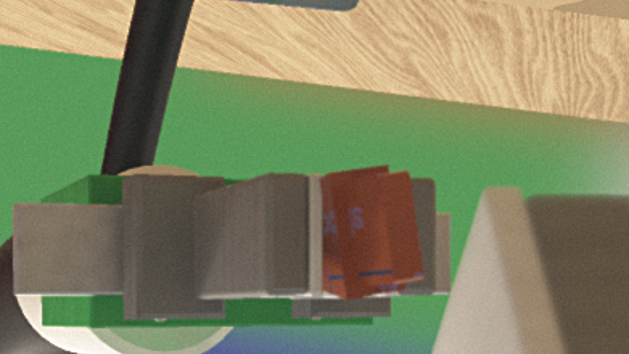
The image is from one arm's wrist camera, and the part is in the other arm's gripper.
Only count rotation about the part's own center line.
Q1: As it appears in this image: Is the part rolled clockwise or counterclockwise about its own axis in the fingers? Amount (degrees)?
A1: counterclockwise, 9 deg
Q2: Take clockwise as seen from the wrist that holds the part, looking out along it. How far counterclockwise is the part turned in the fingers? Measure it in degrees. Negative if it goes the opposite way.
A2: -9
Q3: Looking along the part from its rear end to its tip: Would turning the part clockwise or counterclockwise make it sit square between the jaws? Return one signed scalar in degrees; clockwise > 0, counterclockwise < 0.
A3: -9
